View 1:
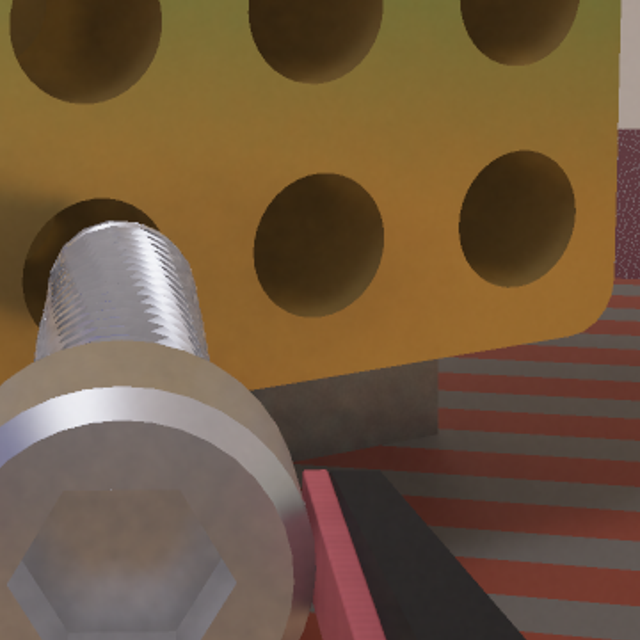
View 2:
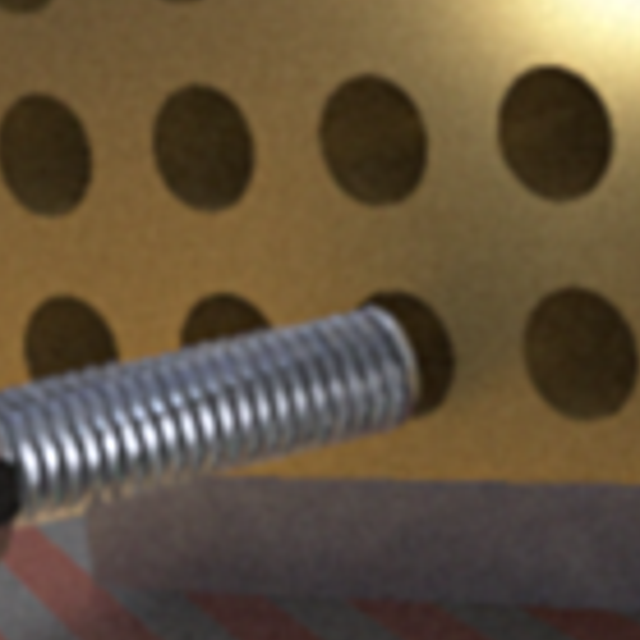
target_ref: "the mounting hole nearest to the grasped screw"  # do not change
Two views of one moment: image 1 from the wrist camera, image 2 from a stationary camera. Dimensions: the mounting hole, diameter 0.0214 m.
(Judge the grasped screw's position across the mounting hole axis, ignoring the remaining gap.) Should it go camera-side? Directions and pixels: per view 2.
No.
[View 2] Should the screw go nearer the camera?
No
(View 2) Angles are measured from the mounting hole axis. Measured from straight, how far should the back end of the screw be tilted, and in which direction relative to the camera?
20.4°, toward the camera
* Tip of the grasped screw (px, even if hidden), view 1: [121, 290]
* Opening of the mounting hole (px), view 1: [97, 275]
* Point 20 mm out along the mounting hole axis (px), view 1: [152, 311]
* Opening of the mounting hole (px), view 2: [399, 355]
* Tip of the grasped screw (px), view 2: [385, 368]
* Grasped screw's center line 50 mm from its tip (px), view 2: [96, 435]
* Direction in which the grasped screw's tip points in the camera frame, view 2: [0.77, -0.18, 0.61]
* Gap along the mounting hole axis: 5.6 mm
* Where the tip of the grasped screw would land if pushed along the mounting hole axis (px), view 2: [406, 361]
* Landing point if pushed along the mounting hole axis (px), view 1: [106, 280]
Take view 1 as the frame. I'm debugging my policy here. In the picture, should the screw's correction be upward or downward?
Upward
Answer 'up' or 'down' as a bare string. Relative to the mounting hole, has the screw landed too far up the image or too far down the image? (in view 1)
down
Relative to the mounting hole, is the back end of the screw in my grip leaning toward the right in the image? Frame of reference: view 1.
No
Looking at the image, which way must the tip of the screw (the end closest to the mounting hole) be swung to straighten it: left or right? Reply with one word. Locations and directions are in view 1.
left
